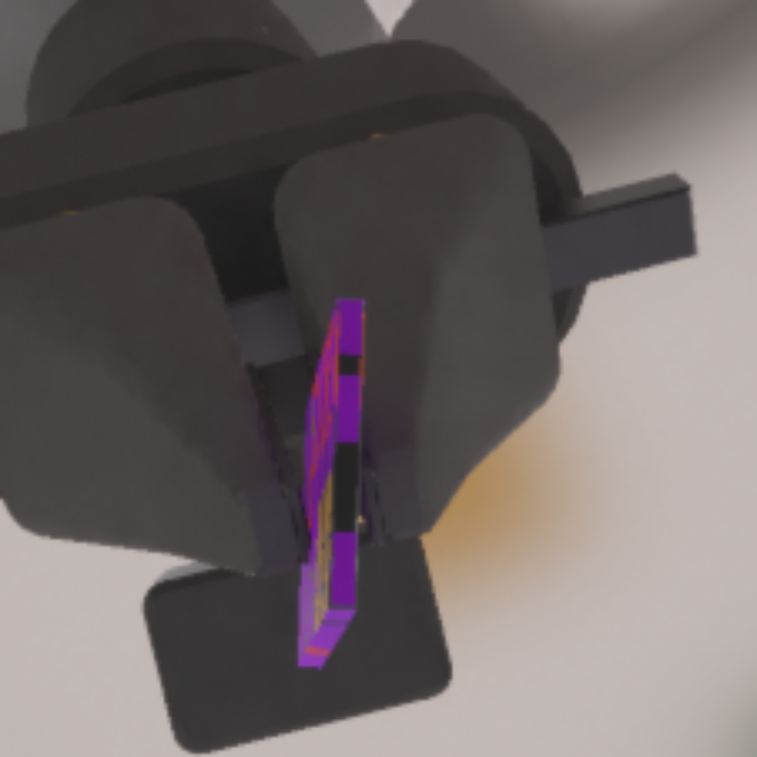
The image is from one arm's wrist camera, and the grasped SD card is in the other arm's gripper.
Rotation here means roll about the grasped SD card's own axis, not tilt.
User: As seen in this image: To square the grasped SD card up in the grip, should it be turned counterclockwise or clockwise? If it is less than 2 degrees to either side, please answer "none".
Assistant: counterclockwise

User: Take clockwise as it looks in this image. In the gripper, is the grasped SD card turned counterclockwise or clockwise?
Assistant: clockwise
